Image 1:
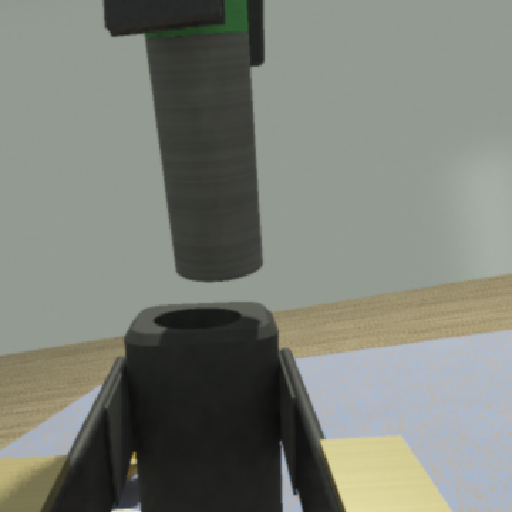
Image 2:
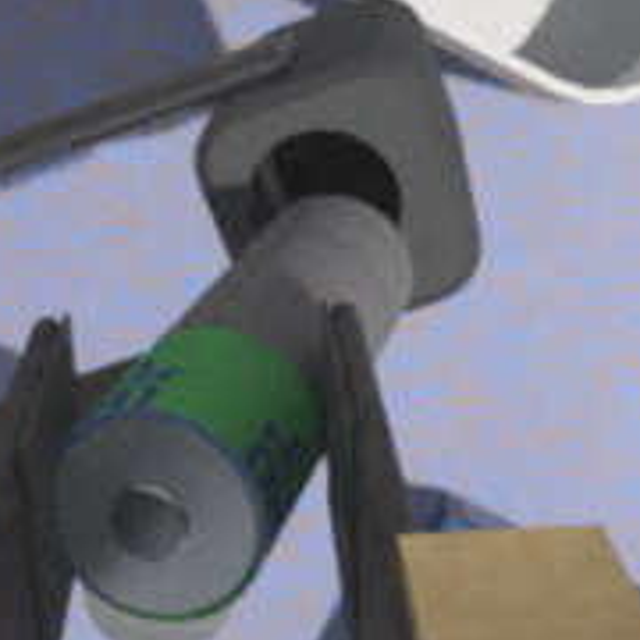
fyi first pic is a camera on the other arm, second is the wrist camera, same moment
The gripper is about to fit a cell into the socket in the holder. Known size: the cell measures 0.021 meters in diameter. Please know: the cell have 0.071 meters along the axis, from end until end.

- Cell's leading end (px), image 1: (219, 267)
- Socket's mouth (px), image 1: (197, 317)
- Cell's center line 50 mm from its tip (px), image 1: (196, 34)
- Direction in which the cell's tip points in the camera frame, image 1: [0.07, 0.89, 0.45]
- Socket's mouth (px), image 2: (323, 206)
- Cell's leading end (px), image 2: (334, 271)
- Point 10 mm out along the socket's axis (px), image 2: (320, 225)
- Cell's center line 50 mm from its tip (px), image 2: (220, 426)
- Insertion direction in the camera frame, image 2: [0.03, -0.28, 0.96]
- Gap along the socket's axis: 12 mm
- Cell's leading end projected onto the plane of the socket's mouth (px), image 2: (337, 245)
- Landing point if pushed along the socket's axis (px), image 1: (222, 316)

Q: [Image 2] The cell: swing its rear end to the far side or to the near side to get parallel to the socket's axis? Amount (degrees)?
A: Near side, 3 degrees

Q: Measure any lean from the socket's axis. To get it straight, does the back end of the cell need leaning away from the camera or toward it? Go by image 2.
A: Toward the camera

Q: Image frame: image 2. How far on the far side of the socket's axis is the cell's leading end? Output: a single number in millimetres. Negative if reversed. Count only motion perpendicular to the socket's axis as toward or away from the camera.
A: 5

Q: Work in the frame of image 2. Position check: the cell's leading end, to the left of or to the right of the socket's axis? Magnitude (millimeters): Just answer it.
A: Right, 3 mm

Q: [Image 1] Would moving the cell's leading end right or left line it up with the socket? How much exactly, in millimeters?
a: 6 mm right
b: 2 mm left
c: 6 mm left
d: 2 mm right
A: c

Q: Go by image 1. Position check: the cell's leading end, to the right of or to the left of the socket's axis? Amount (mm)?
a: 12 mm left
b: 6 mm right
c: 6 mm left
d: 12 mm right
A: b
